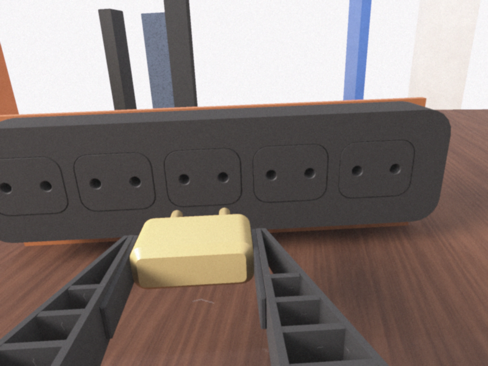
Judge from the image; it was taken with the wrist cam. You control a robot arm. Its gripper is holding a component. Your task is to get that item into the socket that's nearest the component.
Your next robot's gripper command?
Shift the component 1 mm left and 2 mm towards the camera. Then slide it straight in.
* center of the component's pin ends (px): (201, 213)
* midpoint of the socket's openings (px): (203, 178)
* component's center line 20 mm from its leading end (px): (197, 238)
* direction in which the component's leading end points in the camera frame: [-0.05, -0.35, 0.93]
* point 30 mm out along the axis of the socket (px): (199, 204)
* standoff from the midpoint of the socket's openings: 33 mm
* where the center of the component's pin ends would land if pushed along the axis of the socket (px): (205, 183)
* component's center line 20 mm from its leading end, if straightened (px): (197, 238)
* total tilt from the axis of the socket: 0°
